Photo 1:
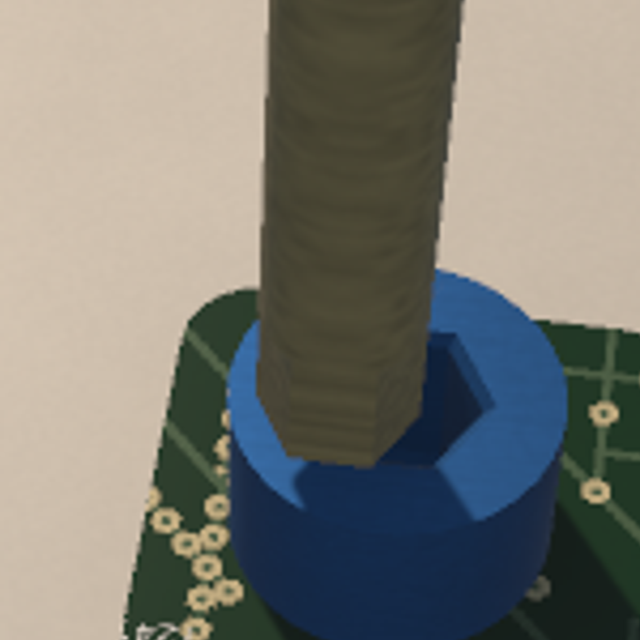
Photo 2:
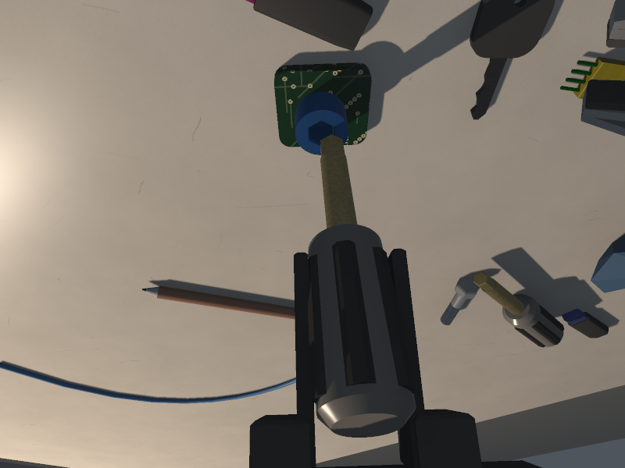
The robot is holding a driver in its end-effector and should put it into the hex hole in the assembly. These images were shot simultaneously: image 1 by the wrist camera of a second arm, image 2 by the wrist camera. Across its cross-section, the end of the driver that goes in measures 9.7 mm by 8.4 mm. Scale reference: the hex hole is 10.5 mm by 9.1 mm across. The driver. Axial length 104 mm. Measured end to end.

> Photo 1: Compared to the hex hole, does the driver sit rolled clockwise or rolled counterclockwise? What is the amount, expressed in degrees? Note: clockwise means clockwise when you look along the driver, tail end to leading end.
0°

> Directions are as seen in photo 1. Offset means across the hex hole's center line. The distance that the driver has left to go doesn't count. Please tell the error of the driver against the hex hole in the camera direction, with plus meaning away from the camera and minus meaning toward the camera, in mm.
-3.3 mm

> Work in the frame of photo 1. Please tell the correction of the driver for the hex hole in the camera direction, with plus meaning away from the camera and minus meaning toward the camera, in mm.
+3.3 mm
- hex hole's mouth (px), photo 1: (397, 395)
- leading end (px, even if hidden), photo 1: (337, 411)
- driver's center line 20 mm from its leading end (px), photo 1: (352, 191)
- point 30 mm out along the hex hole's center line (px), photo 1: (420, 46)
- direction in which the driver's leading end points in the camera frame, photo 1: [-0.03, 0.57, 0.82]
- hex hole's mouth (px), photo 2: (321, 133)
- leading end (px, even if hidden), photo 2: (331, 144)
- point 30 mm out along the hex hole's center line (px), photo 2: (326, 186)
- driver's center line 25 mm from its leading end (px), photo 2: (336, 186)
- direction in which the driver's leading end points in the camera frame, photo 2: [-0.04, -0.74, 0.67]
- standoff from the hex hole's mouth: 2.4 mm
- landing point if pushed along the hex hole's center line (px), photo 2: (330, 140)
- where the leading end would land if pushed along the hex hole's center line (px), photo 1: (336, 435)
